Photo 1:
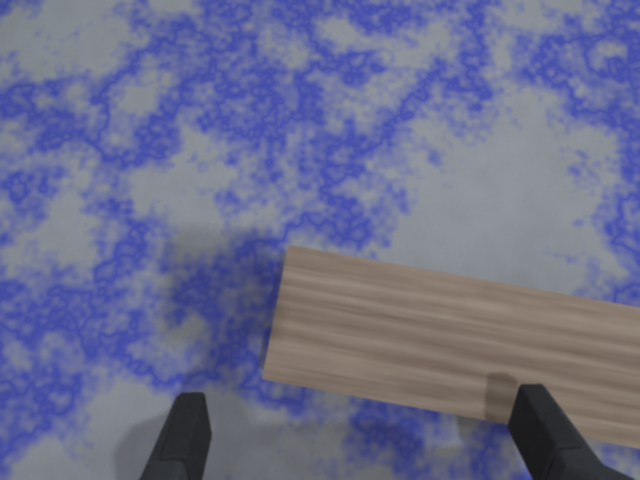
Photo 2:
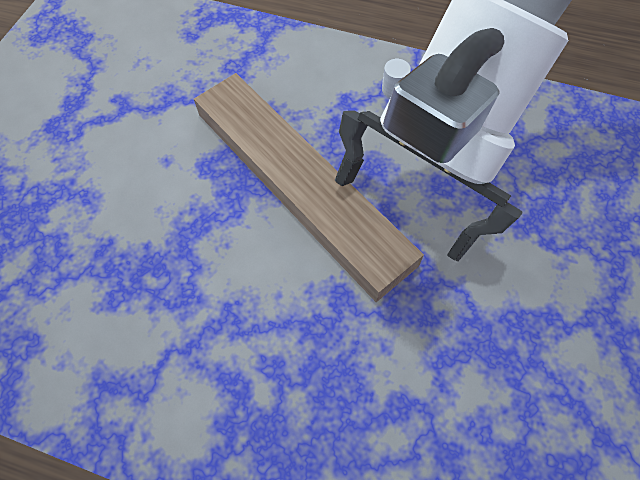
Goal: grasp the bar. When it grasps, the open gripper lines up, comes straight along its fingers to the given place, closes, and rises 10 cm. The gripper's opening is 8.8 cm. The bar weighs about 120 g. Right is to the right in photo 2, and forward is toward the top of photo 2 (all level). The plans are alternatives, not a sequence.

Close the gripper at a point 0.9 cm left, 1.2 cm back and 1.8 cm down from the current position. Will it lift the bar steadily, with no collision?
No

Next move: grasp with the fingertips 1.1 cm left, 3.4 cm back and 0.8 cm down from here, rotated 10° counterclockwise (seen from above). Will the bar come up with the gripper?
No.

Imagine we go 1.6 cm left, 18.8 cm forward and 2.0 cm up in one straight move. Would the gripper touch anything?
No.

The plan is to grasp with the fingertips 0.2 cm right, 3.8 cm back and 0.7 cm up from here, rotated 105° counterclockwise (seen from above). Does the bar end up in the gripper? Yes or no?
No

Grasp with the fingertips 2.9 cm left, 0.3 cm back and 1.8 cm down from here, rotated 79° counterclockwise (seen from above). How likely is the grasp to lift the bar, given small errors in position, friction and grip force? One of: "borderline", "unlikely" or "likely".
likely

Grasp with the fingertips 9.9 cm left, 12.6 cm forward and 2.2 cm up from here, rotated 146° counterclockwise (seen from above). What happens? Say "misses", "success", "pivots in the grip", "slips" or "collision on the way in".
misses

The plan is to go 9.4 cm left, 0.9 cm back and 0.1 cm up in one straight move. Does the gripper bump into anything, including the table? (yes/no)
no

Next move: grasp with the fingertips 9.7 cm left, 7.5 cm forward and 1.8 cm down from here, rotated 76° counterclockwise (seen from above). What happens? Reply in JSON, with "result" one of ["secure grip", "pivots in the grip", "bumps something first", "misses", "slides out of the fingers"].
{"result": "secure grip"}

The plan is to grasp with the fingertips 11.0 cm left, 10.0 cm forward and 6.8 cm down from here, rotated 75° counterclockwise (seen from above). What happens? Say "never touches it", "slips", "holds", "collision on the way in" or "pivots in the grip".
collision on the way in

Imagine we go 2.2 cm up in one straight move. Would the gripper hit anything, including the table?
No.
